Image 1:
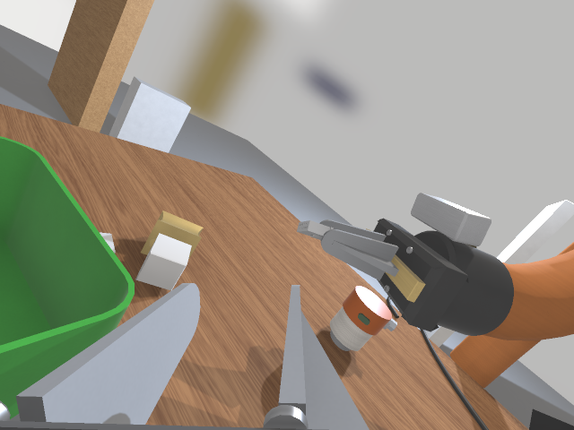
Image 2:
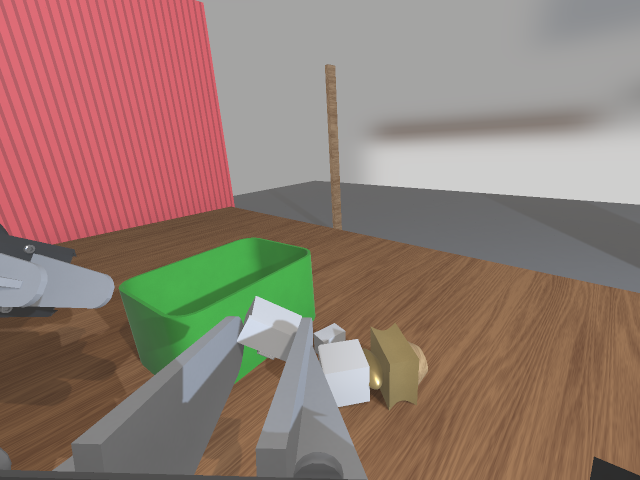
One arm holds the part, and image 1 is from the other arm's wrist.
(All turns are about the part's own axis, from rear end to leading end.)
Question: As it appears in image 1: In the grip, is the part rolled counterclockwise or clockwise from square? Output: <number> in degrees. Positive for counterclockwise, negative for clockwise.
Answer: 28
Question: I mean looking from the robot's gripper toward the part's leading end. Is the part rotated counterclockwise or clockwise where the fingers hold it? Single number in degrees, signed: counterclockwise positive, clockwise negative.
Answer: -28
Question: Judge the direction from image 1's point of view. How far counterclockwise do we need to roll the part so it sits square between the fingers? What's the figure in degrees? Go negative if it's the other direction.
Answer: -28
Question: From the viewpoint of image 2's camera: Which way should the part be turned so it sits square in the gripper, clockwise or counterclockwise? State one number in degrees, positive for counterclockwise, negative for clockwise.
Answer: 28
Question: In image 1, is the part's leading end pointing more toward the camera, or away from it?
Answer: Toward
